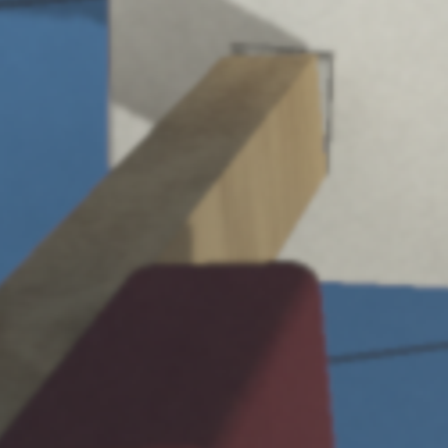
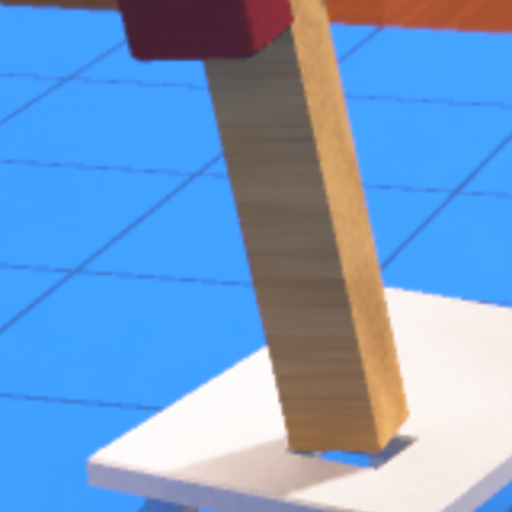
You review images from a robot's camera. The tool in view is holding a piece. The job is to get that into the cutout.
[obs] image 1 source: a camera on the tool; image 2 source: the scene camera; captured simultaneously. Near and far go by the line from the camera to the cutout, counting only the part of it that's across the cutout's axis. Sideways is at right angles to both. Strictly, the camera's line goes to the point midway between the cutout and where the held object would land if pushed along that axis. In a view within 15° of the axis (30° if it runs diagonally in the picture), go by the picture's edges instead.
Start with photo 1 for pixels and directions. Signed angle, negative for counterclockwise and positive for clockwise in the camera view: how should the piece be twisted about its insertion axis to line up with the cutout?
8°

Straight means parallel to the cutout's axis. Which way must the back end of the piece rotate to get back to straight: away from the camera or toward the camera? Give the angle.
Away from the camera, 4°

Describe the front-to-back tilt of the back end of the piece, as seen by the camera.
Leaning toward the camera

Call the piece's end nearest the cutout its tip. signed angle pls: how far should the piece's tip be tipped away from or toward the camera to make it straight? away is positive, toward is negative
-4°

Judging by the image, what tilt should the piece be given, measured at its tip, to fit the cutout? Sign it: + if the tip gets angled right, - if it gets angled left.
-7°

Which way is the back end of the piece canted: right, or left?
It's canted left.

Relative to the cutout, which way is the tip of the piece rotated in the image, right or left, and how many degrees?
Right, 7 degrees
